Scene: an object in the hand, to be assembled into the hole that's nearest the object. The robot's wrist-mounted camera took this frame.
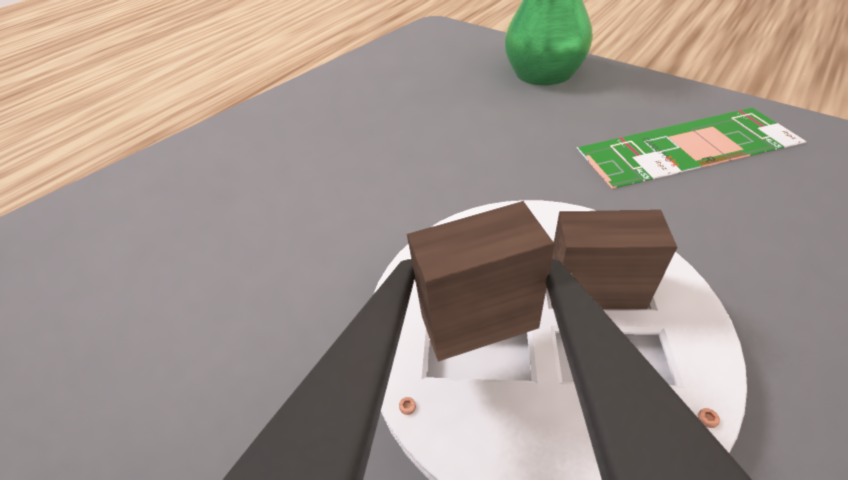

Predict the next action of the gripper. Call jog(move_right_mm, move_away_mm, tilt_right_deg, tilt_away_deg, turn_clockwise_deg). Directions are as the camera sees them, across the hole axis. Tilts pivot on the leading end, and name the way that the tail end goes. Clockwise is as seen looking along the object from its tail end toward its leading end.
jog(-0.3, -0.8, 0, 0, 21)
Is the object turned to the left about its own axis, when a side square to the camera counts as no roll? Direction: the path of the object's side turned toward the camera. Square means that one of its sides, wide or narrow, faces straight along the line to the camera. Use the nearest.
no
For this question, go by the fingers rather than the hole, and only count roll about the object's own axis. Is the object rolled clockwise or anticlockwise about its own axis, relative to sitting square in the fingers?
anticlockwise
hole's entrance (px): (478, 351)
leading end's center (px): (478, 322)
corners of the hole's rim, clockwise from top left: (429, 326), (527, 328), (532, 379), (425, 375)
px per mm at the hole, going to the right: 3.0
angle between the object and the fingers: 68°
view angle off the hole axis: 29°
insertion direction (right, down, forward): [0.10, 0.68, 0.72]
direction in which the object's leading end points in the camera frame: [0.10, 0.68, 0.72]
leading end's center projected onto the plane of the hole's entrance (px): (479, 349)
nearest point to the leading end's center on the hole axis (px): (477, 324)
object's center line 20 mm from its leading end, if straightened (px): (478, 283)
